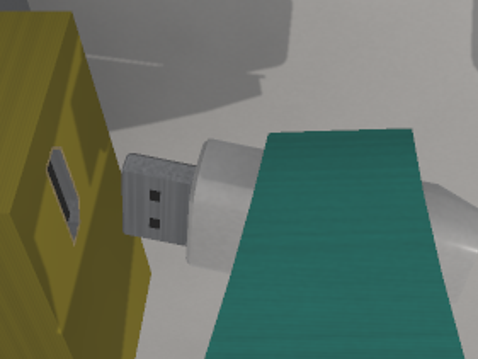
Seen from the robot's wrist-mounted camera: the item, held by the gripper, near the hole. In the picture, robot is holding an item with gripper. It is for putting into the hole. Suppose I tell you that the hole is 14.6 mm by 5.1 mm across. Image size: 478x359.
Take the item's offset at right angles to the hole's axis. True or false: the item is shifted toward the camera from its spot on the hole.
False

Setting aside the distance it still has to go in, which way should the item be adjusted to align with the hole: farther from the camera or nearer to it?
Nearer

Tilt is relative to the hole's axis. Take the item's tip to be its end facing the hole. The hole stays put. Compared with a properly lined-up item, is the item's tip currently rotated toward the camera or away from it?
The tip is rotated 5° toward the camera.

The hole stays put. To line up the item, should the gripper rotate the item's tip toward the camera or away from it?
Rotate the tip 5° away from the camera.

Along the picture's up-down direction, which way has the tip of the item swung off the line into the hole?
Upward
